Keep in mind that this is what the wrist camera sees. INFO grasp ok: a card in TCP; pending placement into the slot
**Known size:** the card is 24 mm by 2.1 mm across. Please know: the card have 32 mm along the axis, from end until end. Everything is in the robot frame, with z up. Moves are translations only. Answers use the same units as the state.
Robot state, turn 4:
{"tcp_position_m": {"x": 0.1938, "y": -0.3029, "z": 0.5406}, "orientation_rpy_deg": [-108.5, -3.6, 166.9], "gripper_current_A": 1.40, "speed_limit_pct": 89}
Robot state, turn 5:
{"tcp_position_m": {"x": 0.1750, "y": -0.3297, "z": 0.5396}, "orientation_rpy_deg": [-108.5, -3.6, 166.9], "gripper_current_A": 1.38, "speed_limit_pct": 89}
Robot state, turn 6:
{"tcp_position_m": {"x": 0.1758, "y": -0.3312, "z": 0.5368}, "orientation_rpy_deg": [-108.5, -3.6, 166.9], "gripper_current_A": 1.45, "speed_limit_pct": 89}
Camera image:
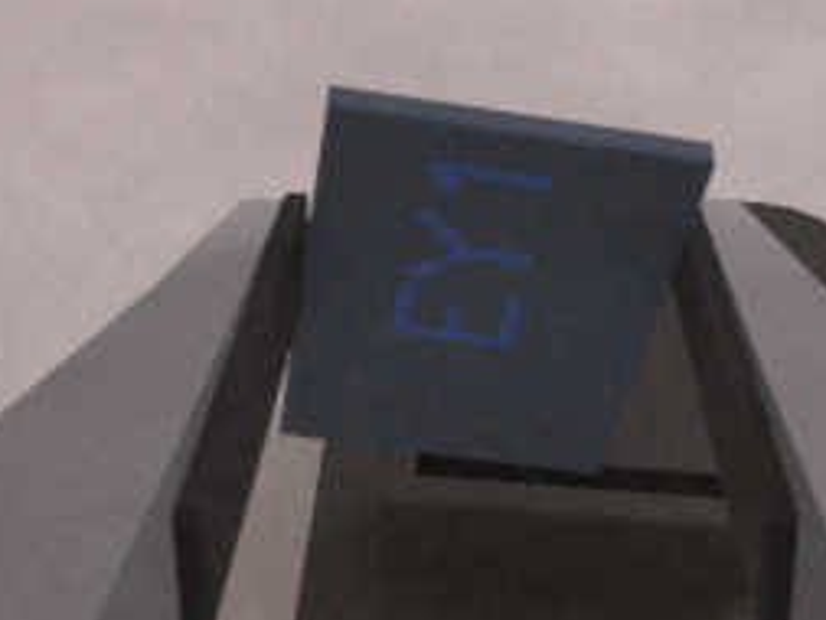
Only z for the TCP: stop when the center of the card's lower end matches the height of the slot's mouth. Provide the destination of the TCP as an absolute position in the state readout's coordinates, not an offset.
{"x": 0.1758, "y": -0.3312, "z": 0.5310}
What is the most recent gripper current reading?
1.45 A
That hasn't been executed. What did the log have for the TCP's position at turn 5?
{"x": 0.1750, "y": -0.3297, "z": 0.5396}
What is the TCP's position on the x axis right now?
0.1758
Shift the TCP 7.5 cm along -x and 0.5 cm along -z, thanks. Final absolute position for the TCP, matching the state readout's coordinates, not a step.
{"x": 0.1008, "y": -0.3312, "z": 0.5318}
